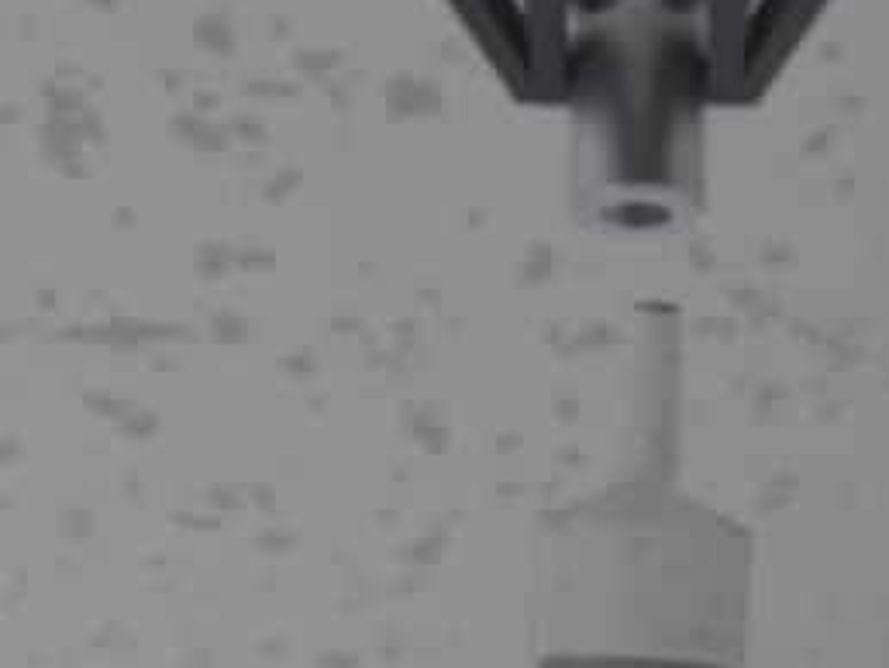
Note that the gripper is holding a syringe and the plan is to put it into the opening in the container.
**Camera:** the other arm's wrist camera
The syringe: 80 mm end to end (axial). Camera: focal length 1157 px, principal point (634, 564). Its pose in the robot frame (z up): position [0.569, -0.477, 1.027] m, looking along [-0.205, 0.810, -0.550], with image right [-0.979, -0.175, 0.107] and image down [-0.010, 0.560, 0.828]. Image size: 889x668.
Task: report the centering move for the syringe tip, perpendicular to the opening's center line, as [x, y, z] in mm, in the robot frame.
[-0.2, 7.1, -4.1]
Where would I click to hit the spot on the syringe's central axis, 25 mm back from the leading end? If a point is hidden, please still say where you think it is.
(637, 627)
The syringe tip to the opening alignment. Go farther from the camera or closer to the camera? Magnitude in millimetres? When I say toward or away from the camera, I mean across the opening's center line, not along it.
Farther, 8 mm
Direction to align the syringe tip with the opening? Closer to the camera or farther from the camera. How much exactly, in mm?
Farther, 8 mm
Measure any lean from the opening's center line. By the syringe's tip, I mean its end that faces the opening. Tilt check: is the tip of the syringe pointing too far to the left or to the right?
right
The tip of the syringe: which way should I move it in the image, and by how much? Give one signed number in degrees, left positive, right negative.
4°
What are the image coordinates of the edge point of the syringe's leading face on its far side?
(656, 312)
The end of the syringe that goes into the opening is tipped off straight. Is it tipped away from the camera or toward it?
toward
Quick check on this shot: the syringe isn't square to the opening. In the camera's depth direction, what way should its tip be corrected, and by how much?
Away from the camera, 4°
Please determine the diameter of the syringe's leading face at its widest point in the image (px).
50 px
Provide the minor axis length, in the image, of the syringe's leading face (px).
11 px
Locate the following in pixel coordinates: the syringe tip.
(656, 307)
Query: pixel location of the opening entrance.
(637, 215)
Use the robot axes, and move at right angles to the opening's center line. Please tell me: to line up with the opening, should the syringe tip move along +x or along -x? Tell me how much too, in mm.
0 mm
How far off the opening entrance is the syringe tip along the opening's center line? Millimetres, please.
10 mm
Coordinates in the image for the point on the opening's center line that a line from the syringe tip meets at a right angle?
(637, 334)
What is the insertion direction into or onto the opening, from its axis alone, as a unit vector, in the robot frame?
[0.00, -0.51, -0.86]
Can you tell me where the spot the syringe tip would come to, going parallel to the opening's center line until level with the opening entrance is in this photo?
(656, 177)
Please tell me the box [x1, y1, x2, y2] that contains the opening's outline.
[601, 202, 673, 228]
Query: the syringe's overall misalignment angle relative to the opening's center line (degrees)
6°
